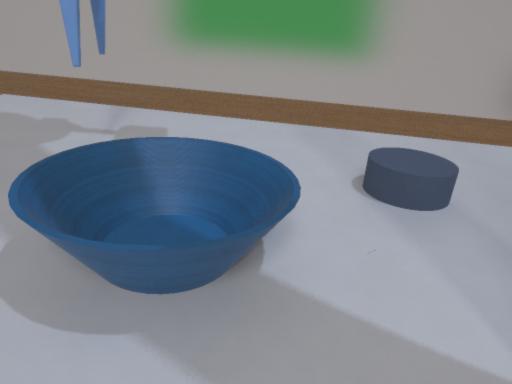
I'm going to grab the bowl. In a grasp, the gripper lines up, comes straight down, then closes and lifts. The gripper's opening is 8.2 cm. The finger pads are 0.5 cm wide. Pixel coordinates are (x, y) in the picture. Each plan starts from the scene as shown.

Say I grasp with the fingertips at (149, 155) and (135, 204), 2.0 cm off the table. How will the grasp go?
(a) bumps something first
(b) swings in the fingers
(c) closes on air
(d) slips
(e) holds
b

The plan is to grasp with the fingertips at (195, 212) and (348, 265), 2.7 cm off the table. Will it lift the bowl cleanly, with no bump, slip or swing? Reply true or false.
false
